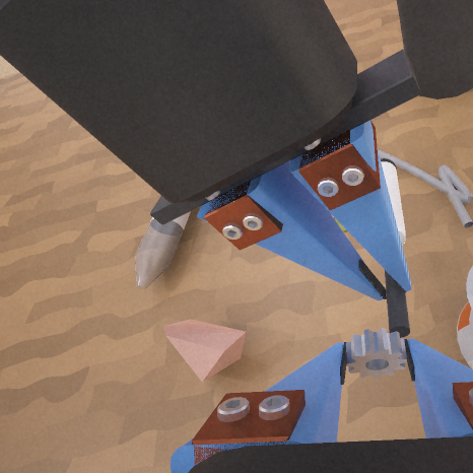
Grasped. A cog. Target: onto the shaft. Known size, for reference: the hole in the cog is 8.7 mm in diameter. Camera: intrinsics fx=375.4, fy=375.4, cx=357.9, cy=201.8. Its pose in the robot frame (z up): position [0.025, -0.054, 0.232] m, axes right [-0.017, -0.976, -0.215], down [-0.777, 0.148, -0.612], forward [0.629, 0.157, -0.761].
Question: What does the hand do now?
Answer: Swing the cog's rear end 3 degrees to the left, pivoting on its leading end. Shift the cog 10 mm to the right and 3 mm further from the camera. Then push it straight on.
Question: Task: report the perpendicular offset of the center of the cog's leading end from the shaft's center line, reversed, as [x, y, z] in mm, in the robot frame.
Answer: [-0.5, -9.5, -4.2]
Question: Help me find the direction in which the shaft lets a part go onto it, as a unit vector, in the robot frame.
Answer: [0.98, 0.03, -0.20]
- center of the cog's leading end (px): x=375, y=343
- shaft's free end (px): x=399, y=332
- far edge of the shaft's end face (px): x=399, y=337
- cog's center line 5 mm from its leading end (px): x=376, y=356
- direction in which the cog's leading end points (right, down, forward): [-0.06, -0.65, 0.75]
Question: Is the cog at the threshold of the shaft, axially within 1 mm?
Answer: no
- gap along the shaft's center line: 6 mm
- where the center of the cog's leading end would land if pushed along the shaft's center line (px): x=374, y=329
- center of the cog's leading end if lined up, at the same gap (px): x=401, y=346
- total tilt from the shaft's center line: 4 degrees
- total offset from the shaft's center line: 10 mm
